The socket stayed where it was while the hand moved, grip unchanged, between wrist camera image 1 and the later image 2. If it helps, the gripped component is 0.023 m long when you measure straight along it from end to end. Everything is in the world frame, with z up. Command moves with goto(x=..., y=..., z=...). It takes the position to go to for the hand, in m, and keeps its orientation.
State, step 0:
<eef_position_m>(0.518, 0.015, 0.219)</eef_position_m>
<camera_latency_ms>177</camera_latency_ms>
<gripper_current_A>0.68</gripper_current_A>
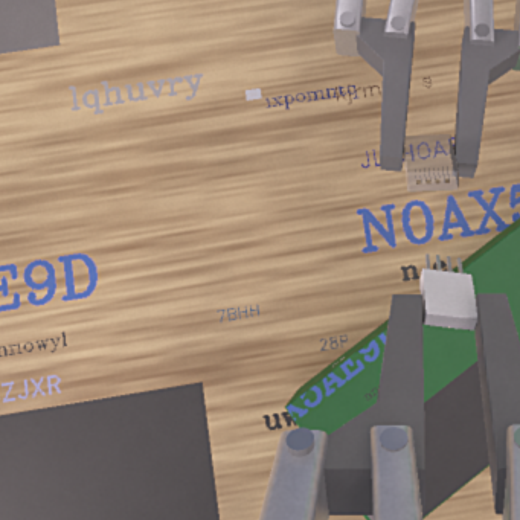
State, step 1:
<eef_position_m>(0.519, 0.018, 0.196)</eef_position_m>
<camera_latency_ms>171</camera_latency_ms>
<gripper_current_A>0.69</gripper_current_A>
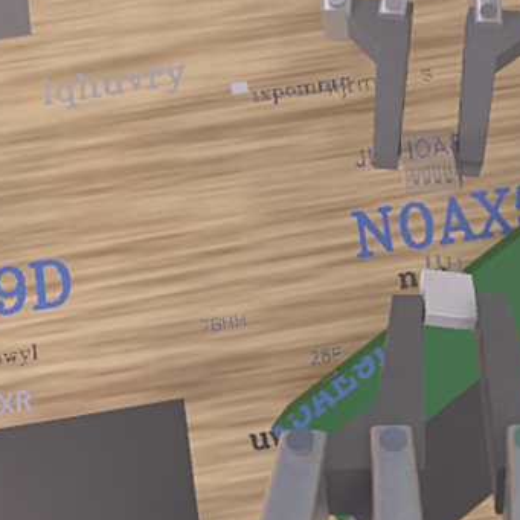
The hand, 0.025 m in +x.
goto(x=0.544, y=0.018, z=0.196)
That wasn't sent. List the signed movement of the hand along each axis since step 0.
(0.001, 0.003, -0.023)
